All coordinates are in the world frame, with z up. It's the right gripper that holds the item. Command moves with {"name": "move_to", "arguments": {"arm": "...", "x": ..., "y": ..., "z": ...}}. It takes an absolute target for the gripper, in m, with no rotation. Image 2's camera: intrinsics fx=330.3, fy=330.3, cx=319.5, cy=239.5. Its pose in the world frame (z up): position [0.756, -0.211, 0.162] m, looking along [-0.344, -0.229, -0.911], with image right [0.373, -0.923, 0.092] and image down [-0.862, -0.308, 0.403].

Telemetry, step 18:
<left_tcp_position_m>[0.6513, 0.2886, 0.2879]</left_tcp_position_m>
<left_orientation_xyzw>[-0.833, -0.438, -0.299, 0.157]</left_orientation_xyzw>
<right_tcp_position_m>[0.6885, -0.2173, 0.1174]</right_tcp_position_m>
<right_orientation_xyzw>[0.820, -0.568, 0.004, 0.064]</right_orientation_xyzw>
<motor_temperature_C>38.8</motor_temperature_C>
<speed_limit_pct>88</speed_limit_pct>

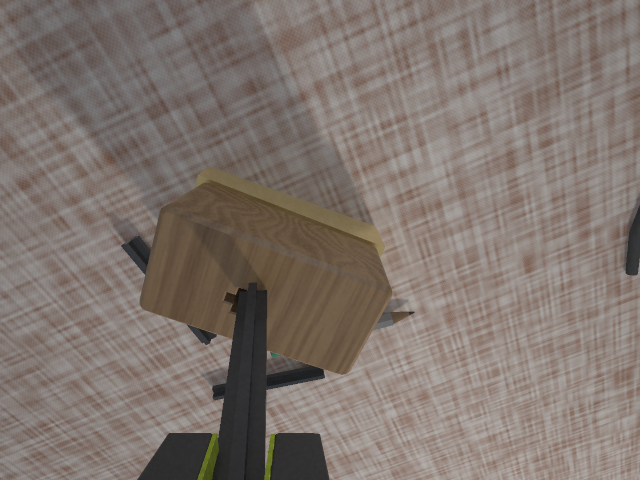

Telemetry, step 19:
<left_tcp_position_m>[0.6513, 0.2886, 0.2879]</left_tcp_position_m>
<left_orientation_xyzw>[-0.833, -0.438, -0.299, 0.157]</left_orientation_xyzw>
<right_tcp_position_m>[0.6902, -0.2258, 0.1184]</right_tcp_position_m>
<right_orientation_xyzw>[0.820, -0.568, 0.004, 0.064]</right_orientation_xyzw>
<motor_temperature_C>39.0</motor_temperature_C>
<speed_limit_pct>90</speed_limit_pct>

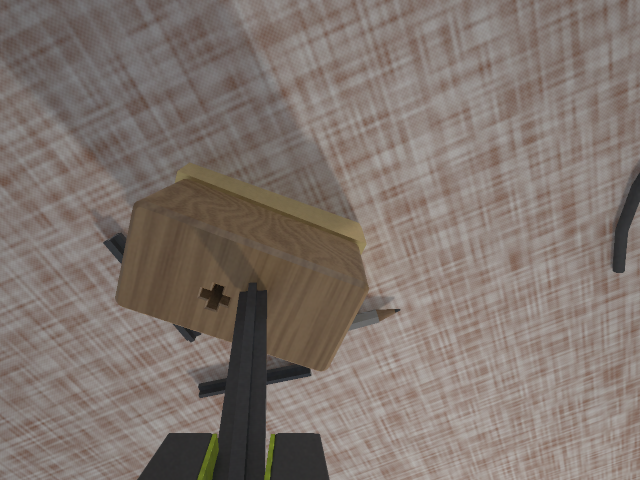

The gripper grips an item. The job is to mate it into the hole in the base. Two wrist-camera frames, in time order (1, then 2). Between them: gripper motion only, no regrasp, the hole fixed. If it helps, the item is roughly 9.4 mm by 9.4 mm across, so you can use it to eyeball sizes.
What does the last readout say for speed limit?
90%

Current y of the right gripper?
-0.2258

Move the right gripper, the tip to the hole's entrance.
{"name": "move_to", "arguments": {"arm": "right", "x": 0.6828, "y": -0.2137, "z": 0.1161}}
